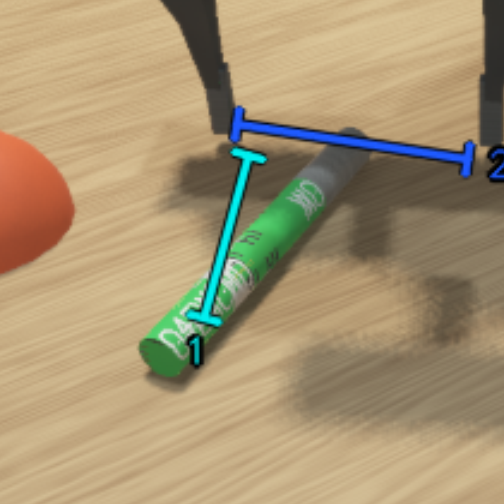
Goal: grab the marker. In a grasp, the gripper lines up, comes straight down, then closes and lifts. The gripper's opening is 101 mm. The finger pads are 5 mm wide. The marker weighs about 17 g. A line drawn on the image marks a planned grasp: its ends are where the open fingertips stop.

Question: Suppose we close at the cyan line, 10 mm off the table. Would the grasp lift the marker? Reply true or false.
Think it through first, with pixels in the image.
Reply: Open fingertips: (204, 318) and (248, 155)
Way in: a finger hits the marker at (192, 308).
Answer: false
